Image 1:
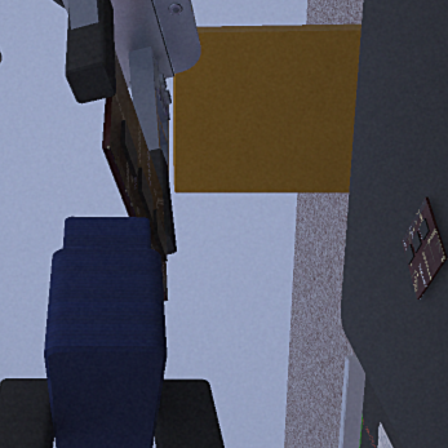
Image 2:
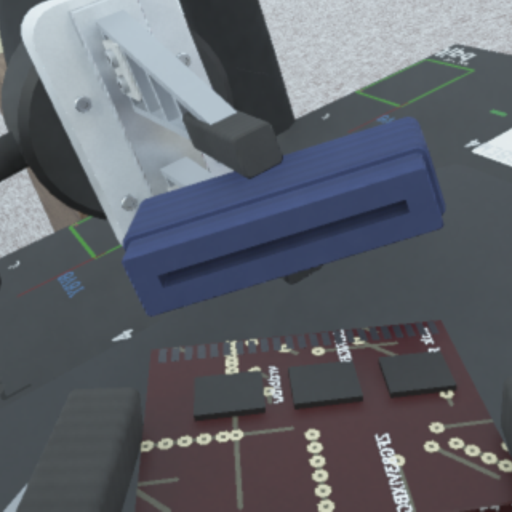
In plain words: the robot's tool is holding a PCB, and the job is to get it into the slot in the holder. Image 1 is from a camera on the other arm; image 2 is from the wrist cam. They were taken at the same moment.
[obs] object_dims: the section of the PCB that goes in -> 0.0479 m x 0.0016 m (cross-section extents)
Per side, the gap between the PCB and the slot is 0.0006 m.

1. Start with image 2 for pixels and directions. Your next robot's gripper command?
Tilt the PCB's rear end 8 degrees to the left, pivoting on its leading end. Roll it 18 degrees anticlockwise, as seen from its rear end. Shift the PCB 4.0 mm to the left and 5.7 mm nearer to the camera. Then push it straight in.
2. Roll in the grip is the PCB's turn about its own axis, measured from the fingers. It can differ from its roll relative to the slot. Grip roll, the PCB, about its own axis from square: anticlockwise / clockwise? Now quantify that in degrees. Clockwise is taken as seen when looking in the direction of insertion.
0 degrees
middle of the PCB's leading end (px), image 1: (138, 232)
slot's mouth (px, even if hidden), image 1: (106, 314)
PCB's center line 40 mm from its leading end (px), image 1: (137, 127)
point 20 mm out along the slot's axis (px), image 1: (107, 232)
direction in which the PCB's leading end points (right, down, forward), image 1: [-0.01, 0.61, -0.79]
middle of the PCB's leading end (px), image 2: (300, 337)
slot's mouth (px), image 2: (282, 244)
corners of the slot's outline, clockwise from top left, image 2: (157, 275), (405, 199), (410, 212), (163, 288)
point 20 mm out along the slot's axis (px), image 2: (278, 302)
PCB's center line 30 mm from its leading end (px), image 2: (327, 469)
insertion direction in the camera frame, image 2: [-0.04, -0.34, 0.94]
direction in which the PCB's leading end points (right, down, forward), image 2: [-0.18, -0.32, 0.93]
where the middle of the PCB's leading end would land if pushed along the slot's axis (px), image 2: (302, 271)
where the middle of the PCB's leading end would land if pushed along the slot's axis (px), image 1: (140, 319)
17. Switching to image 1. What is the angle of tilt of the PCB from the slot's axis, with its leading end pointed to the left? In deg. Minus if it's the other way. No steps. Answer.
1
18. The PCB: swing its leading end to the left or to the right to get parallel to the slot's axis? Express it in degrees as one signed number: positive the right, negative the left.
1
